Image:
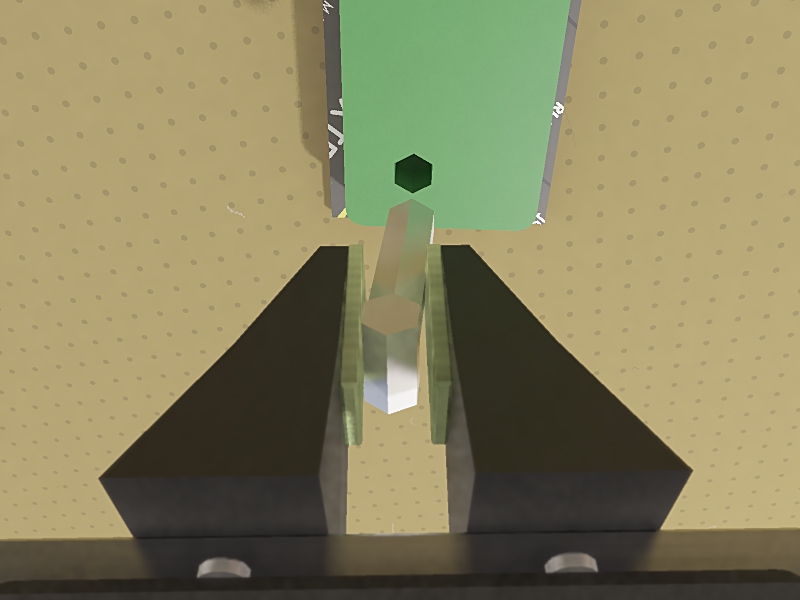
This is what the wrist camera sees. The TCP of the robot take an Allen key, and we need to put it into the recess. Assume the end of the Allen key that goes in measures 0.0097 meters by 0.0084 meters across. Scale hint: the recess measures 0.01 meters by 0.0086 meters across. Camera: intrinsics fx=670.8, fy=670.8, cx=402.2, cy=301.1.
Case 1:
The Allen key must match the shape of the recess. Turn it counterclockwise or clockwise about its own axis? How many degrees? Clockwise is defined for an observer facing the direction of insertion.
1 degree clockwise
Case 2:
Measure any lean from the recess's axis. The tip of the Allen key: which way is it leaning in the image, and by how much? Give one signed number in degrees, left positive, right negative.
-4°
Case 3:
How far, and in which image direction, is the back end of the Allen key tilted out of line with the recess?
4° to the left
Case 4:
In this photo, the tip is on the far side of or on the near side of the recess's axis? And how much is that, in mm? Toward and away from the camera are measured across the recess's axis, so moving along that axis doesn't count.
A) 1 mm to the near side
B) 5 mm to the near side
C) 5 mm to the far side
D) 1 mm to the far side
B
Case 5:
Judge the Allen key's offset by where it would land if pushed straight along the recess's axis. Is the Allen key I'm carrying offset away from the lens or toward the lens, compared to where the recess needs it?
It's offset toward the lens.
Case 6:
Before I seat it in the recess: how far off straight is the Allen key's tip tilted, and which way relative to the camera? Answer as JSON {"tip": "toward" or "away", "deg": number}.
{"tip": "toward", "deg": 4}
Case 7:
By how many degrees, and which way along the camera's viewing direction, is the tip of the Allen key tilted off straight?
4° toward the camera
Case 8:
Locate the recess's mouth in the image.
[413, 173]
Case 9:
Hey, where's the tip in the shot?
[412, 219]
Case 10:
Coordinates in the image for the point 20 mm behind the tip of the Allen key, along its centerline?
[400, 283]
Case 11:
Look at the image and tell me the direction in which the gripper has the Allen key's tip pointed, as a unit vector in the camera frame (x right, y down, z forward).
[0.11, -0.63, 0.77]
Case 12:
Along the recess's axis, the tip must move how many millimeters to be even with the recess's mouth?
30 mm
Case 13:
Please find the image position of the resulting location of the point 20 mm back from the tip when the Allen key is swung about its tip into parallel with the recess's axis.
[410, 277]
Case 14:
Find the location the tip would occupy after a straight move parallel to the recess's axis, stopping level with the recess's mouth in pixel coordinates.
[414, 155]
